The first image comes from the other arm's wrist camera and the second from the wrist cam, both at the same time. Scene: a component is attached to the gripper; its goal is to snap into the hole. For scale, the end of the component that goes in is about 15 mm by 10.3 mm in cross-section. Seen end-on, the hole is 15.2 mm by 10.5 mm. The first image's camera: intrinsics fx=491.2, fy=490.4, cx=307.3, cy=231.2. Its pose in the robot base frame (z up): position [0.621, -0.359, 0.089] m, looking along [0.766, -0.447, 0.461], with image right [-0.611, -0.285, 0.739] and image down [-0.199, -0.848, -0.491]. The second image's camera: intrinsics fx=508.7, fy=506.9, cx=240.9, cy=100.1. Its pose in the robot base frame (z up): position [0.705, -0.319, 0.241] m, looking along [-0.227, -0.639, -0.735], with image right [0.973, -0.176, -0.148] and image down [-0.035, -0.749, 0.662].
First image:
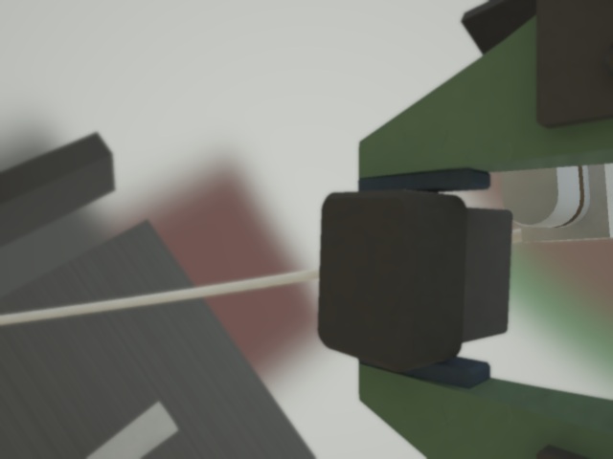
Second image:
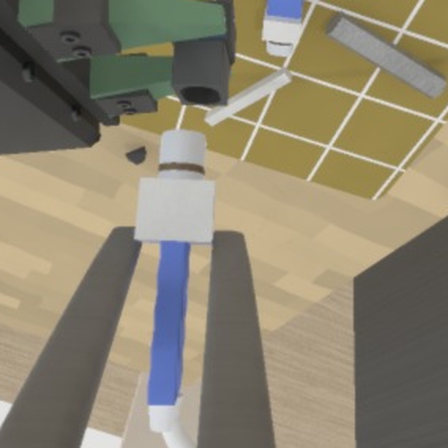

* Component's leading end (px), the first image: (528,183)
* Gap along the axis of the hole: 15.2 mm
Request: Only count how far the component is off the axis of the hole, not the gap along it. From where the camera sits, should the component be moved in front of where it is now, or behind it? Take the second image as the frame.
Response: behind
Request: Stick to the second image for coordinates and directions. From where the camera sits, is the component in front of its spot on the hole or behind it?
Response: in front
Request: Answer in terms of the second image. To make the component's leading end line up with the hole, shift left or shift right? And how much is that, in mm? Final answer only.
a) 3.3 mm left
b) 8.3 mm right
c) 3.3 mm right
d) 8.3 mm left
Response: c
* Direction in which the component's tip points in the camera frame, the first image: [-0.78, 0.00, -0.62]
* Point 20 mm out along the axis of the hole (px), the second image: (195,168)
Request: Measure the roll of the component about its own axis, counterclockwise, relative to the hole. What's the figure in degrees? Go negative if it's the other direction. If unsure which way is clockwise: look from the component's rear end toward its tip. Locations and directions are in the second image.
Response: -6.5
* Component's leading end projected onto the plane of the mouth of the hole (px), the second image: (189,77)
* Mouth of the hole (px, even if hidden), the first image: (469,267)
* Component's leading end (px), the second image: (184,137)
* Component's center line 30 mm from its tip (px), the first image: (600,192)
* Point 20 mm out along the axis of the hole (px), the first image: (533,263)
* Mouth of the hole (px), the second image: (200,95)
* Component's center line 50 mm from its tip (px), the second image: (167,372)
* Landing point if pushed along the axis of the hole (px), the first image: (477,176)
